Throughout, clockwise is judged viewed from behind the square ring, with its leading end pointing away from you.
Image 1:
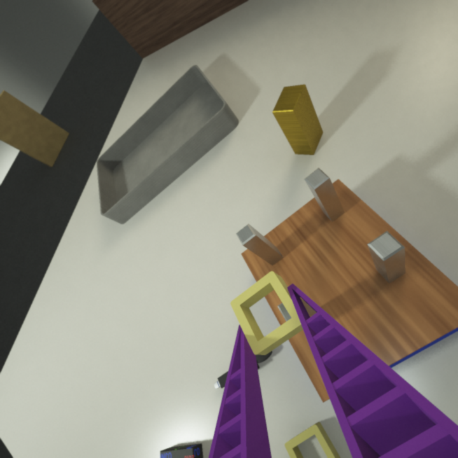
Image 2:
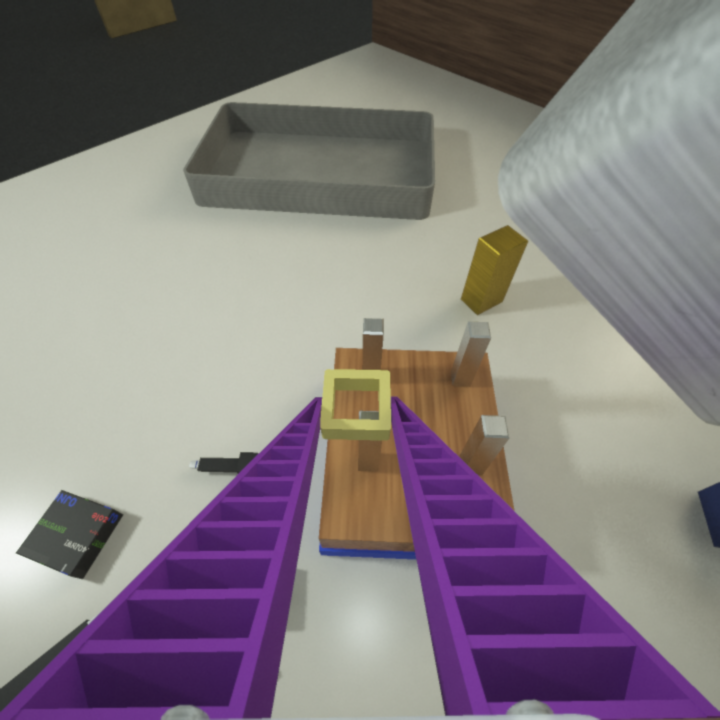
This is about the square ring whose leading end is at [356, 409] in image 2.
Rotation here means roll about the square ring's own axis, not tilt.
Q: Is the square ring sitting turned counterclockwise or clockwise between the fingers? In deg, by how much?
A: 1.8° clockwise
